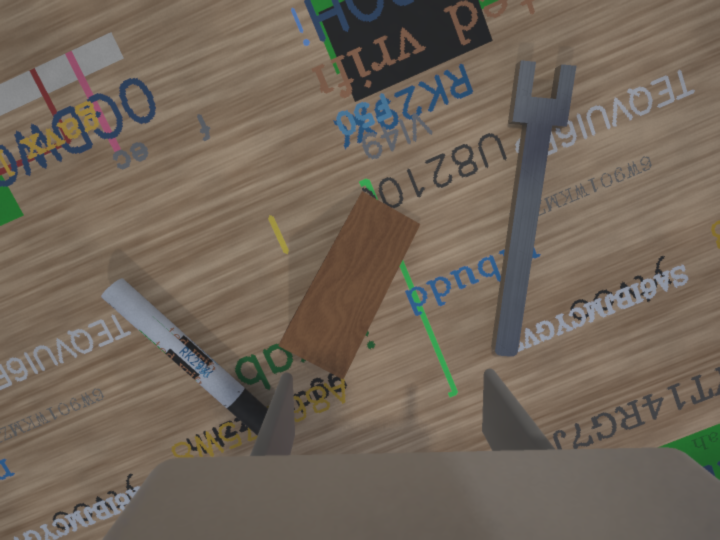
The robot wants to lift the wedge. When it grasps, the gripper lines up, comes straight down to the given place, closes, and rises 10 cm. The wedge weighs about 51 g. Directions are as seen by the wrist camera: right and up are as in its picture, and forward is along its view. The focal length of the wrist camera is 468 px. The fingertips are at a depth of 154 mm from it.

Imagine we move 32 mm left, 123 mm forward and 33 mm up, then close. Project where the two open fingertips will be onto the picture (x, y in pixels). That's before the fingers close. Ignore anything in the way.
[269, 289] and [374, 287]

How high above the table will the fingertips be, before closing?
14 mm

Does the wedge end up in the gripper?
No.

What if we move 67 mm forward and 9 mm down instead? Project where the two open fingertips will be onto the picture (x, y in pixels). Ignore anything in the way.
[314, 382] and [445, 380]

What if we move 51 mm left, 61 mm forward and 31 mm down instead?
[203, 433] and [337, 430]

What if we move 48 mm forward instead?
[309, 373] and [453, 370]

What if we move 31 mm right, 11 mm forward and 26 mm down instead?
[386, 471] and [561, 467]

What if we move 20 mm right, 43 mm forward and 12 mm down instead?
[356, 405] and [503, 402]

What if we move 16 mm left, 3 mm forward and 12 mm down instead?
[249, 436] and [433, 432]

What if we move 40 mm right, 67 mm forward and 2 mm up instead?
[398, 360] and [528, 357]
